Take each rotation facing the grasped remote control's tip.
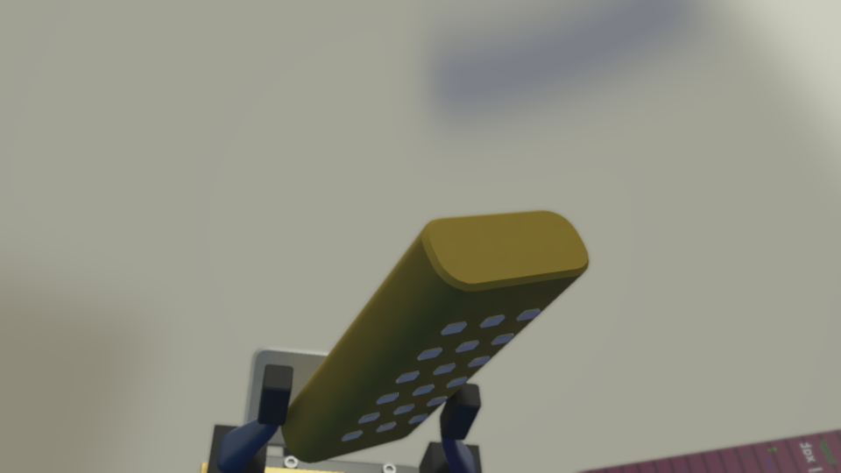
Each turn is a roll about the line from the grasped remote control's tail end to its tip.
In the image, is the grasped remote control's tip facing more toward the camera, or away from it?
Toward
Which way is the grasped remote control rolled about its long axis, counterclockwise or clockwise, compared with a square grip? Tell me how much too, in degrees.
Counterclockwise, 24°
